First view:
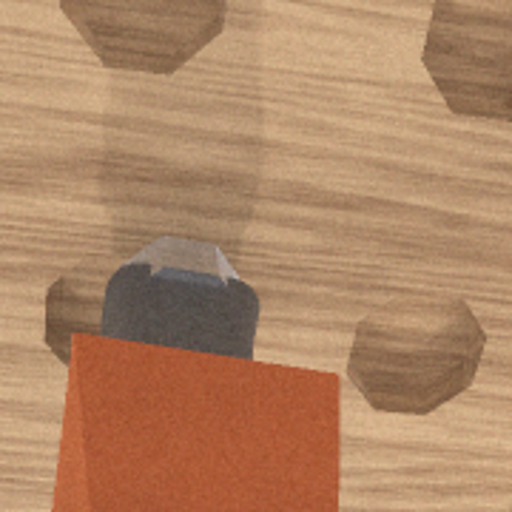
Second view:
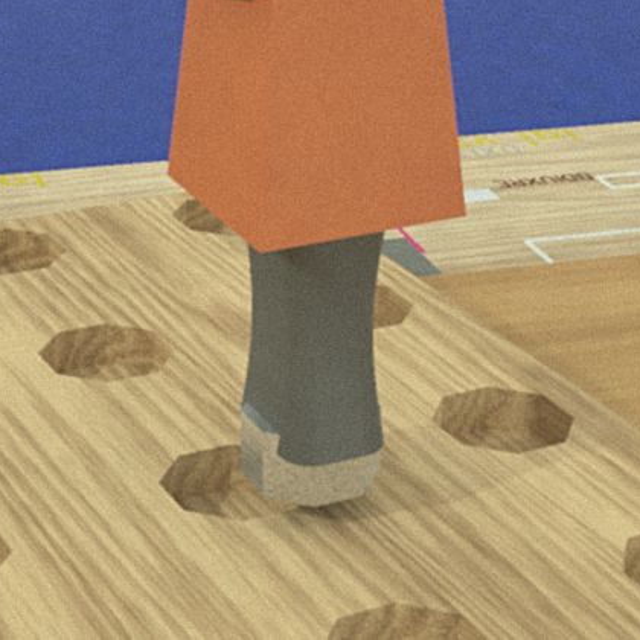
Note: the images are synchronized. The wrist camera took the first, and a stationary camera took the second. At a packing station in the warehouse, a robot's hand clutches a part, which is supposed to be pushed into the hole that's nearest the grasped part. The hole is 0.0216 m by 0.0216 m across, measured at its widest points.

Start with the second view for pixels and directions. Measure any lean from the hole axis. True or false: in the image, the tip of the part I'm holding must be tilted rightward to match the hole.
False

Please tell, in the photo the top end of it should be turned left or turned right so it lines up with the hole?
right

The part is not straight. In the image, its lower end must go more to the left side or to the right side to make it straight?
left

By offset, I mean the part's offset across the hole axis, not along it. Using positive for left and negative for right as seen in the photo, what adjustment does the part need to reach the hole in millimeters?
+10.8 mm

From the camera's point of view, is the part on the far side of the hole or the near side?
The near side

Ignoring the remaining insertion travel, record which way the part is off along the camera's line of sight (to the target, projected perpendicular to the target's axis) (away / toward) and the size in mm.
Toward, 4.3 mm
